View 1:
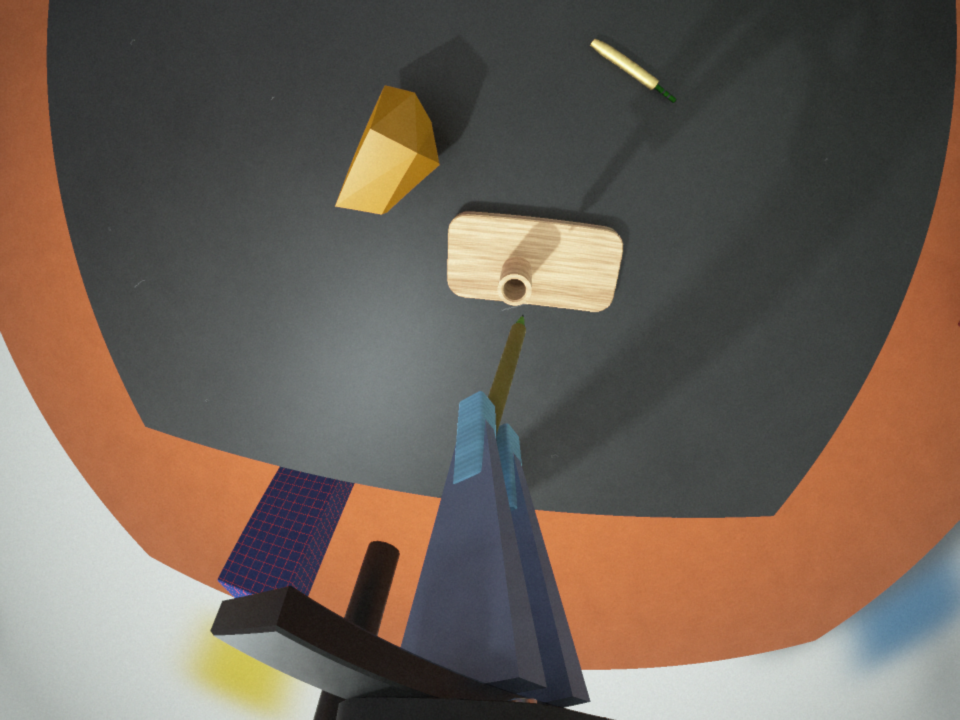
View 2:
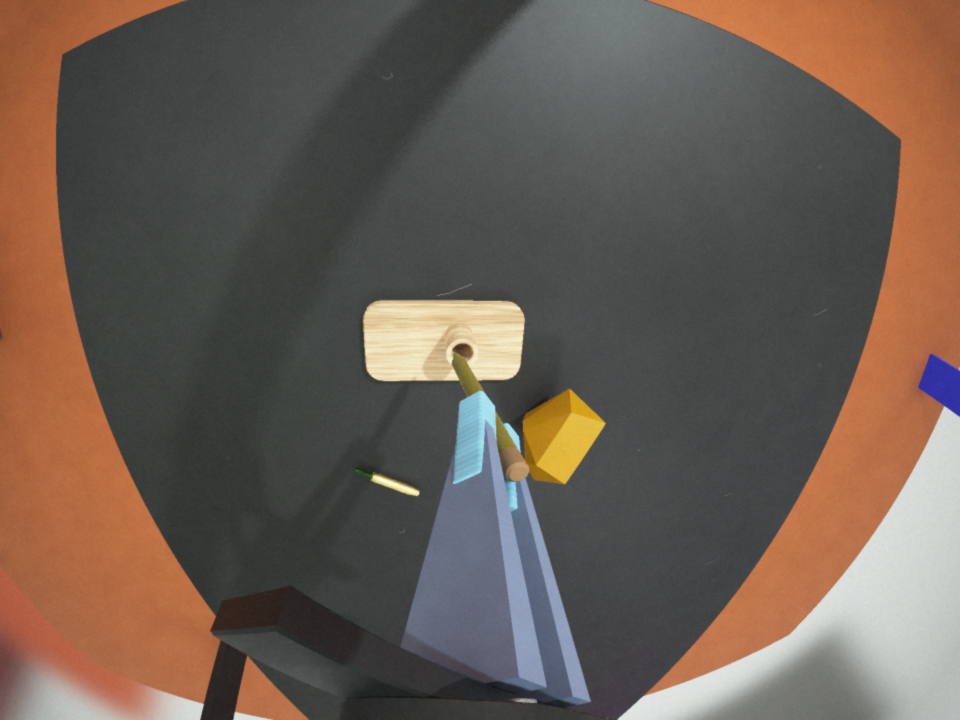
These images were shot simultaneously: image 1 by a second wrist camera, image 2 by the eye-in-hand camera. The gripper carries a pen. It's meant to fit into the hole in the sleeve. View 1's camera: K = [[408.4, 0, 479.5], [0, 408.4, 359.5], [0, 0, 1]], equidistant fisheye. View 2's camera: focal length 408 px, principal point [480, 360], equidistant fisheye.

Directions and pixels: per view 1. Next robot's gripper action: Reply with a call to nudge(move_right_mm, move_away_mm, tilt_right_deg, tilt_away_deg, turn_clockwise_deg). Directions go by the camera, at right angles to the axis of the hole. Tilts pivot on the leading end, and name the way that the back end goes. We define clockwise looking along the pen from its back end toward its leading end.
nudge(-5.6, -6.5, 6, -4, 0)

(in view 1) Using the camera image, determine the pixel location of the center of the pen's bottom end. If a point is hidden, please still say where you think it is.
[523, 314]

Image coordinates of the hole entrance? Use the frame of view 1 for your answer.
[514, 290]

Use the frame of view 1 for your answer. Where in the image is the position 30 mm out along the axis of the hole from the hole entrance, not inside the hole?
[511, 316]

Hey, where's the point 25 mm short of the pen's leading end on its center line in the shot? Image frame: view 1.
[514, 343]

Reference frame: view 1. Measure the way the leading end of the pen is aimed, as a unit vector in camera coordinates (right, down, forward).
[0.24, -0.60, 0.76]

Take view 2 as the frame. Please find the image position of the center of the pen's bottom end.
[454, 353]

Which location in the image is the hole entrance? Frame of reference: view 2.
[462, 353]

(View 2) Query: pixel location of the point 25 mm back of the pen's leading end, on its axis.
[463, 371]

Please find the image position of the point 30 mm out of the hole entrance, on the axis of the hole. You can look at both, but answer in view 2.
[467, 378]

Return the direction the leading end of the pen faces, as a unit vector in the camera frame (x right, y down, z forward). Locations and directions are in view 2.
[-0.23, -0.34, 0.91]

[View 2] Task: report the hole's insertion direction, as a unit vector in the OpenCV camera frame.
[-0.12, -0.42, 0.90]

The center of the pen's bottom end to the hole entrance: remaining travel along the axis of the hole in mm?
14 mm

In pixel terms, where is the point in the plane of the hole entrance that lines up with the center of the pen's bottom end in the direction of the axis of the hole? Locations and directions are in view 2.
[452, 343]

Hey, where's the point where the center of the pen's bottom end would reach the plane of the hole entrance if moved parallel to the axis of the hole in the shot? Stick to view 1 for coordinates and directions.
[524, 302]

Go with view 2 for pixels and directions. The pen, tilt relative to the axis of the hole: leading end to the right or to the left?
left

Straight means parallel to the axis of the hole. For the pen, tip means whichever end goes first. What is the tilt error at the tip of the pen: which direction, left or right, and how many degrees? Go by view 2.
Left, 7°

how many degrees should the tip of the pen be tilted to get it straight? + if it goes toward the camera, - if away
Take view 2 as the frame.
+3°

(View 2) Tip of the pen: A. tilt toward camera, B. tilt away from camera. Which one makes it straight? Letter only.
A
